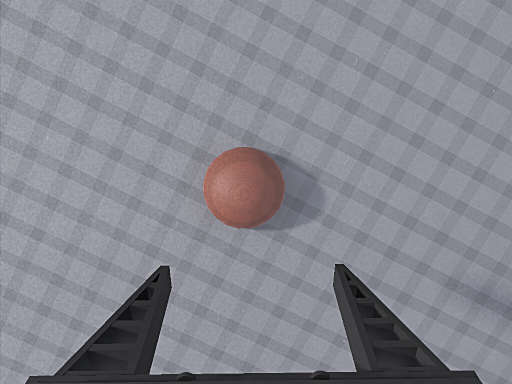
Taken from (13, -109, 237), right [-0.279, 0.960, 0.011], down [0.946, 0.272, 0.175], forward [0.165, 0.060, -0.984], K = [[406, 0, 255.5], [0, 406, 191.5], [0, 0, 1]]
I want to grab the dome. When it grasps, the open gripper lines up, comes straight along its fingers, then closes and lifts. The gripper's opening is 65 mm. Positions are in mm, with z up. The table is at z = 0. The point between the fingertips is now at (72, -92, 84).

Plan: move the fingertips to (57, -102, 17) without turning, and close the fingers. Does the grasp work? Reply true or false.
false

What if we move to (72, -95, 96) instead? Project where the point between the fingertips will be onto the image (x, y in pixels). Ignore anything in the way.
(243, 286)

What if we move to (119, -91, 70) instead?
(225, 359)

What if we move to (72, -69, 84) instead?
(306, 290)

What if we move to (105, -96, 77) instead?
(221, 336)
